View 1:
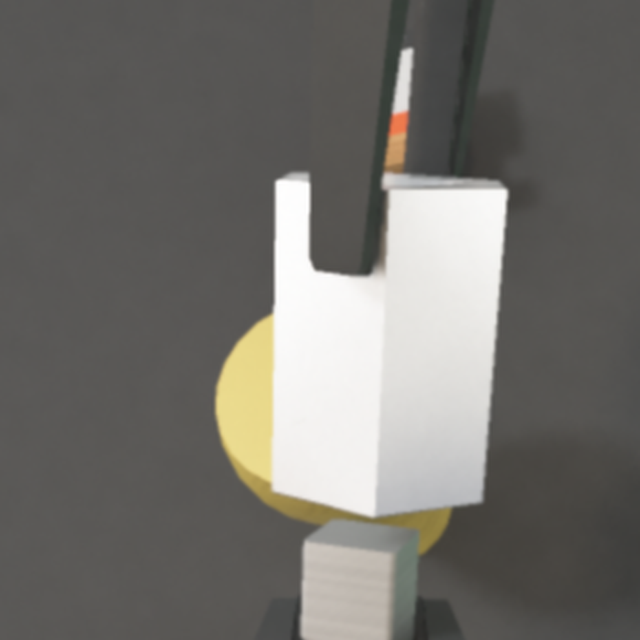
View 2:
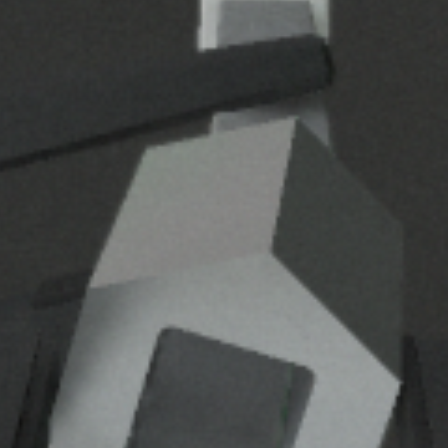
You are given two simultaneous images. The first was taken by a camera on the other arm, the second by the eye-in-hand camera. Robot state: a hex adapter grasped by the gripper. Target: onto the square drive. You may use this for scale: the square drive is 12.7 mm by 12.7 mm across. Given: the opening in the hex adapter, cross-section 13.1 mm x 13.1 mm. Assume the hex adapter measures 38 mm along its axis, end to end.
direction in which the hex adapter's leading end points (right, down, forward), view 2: [0.13, -0.32, 0.94]
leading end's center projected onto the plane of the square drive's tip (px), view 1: [375, 541]
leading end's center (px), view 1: [378, 480]
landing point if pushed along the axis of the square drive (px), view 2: [252, 228]

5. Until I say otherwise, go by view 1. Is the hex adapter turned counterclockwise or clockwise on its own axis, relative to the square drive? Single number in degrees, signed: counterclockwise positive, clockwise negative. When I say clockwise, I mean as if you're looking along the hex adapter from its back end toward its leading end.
-15
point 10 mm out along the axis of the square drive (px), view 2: [272, 239]
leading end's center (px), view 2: [253, 254]

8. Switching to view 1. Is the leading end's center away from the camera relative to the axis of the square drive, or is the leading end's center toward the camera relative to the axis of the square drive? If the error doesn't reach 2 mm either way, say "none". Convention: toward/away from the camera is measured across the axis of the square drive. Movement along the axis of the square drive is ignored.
toward

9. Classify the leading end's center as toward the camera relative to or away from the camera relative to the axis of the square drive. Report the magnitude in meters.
toward, 0.0024 m
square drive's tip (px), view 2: [271, 207]
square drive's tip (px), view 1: [363, 535]
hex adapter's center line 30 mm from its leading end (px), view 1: [389, 245]
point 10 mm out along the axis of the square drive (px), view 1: [366, 462]

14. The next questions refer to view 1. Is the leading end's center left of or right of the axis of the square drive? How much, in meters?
right, 0.0017 m

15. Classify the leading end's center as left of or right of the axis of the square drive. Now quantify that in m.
right, 0.0017 m
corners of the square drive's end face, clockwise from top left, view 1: [302, 541], [333, 518], [421, 529], [395, 553]

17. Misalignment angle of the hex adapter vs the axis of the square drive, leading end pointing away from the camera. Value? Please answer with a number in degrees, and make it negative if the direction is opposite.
+5

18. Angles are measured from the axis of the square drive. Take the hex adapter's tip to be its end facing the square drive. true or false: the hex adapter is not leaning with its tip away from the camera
false
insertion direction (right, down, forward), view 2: [0.05, -0.30, 0.95]
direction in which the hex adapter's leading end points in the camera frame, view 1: [-0.03, 0.94, 0.33]
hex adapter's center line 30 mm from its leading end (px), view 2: [226, 379]

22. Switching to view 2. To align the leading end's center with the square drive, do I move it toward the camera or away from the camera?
toward

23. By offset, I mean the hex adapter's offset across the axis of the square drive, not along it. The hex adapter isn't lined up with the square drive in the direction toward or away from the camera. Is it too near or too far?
Too far
